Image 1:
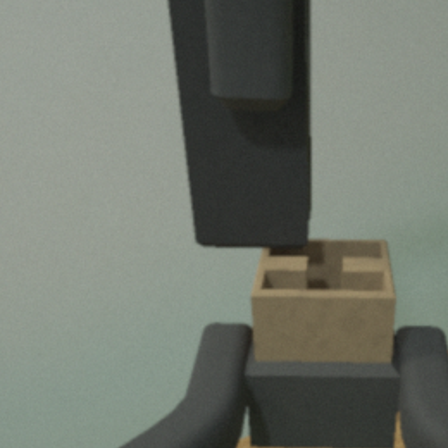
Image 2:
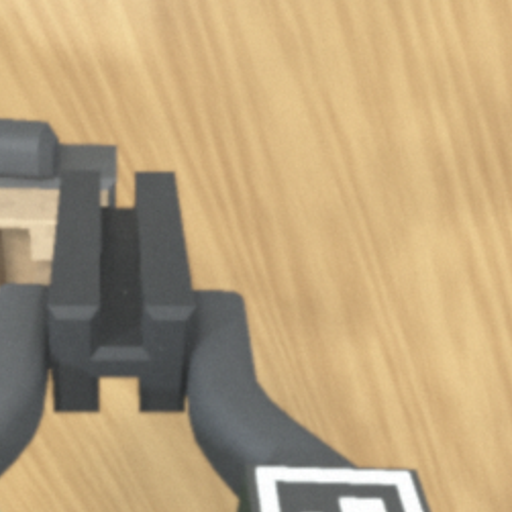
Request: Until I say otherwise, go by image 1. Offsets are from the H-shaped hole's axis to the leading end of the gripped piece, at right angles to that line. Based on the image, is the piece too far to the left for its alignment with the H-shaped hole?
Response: Yes

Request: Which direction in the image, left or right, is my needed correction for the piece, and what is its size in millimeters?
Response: Right, 10.4 mm

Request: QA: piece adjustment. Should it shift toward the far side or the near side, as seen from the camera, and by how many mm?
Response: Near side, 12.6 mm

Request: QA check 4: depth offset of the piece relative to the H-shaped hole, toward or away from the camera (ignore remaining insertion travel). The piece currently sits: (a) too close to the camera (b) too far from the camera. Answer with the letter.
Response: b
